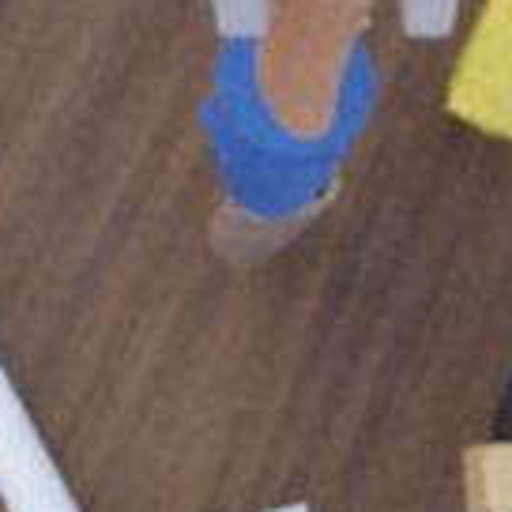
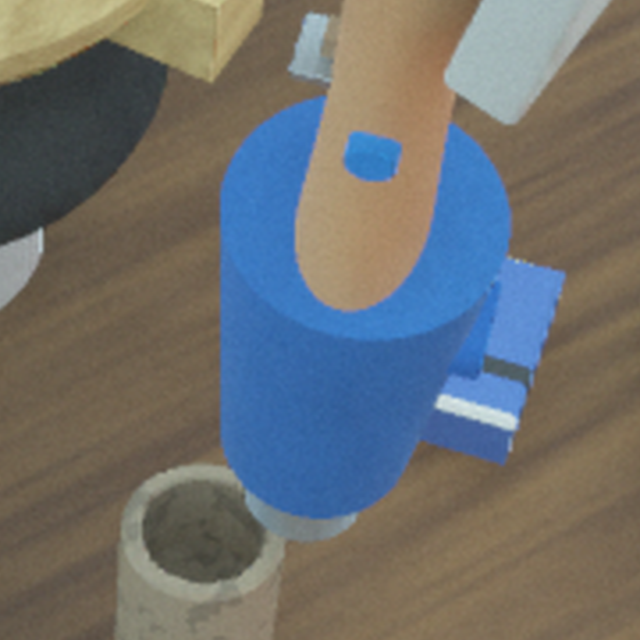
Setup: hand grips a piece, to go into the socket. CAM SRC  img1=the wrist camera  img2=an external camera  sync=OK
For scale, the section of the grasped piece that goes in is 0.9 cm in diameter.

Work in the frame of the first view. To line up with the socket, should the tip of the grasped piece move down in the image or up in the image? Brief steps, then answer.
Tip at (265, 190), socket at (299, 172)
Gap along the axis ≈ 5.2 mm
Pushed straight in, it lands at (258, 198)
Its miss has a component of 28.1 px down in the image
Scale that way ≈ 6.97 px/mm
Offset = 28.1 / 6.97 = 4.0 mm
=> up
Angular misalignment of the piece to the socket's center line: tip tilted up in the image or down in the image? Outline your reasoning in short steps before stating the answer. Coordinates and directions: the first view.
Tip at (265, 190)
50 mm back along its center line: (307, 35)
If it were straight, that would be at (349, 88)
The difference has a component of 52.1 px up in the image
At about 9.29 px/mm, that's 52.1 / 9.29 = 5.6 mm
Its top leans asin(5.6 / 50) = 6° that way, so its tip points down in the image
=> down
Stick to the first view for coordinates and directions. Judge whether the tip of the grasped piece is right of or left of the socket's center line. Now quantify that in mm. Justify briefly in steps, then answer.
Tip at (265, 190), socket at (299, 172)
Gap along the axis ≈ 5.2 mm
Pushed straight in, it lands at (258, 198)
Its miss has a component of 40.5 px left
Scale that way ≈ 7.03 px/mm
Offset = 40.5 / 7.03 = 5.8 mm
=> 5.8 mm left
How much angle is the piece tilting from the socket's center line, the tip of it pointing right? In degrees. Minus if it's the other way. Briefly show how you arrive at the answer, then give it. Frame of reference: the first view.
Tip at (265, 190)
50 mm back along its center line: (307, 35)
If it were straight, that would be at (349, 88)
The difference has a component of 41.1 px left
At about 9.46 px/mm, that's 41.1 / 9.46 = 4.3 mm
Its top leans asin(4.3 / 50) = 5° that way, so its tip points right
=> +5
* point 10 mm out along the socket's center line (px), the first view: (313, 155)
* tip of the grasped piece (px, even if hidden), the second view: (303, 488)
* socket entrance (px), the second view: (203, 529)
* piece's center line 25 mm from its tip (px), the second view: (341, 318)
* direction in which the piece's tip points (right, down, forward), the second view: [0.00, 0.47, 0.88]
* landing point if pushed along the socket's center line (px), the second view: (297, 528)
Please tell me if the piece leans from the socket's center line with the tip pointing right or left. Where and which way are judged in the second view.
left
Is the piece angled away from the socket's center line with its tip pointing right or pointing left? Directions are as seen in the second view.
left
